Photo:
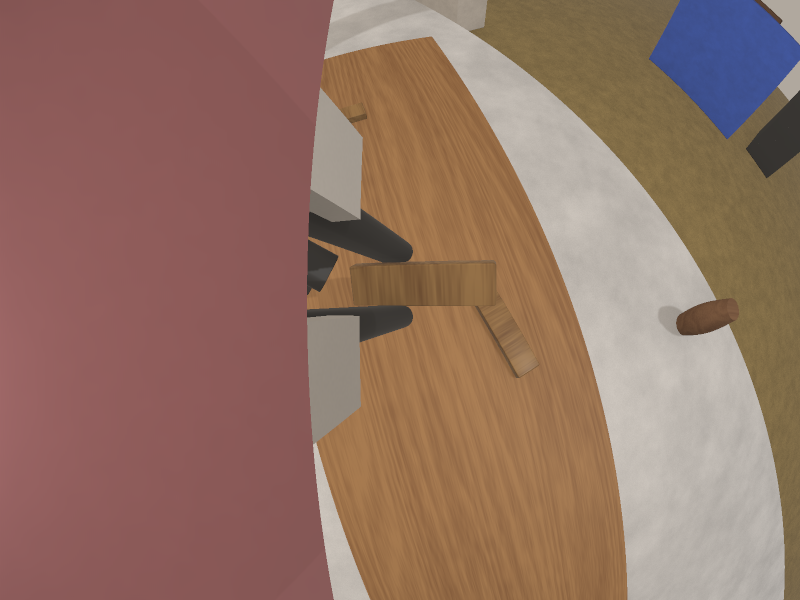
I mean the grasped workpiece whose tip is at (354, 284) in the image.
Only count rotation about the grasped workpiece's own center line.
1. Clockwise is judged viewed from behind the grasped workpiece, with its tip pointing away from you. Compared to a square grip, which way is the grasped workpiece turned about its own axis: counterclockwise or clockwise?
counterclockwise

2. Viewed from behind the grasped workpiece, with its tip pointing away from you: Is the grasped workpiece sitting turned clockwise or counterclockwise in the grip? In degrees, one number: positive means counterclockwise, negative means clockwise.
17.0
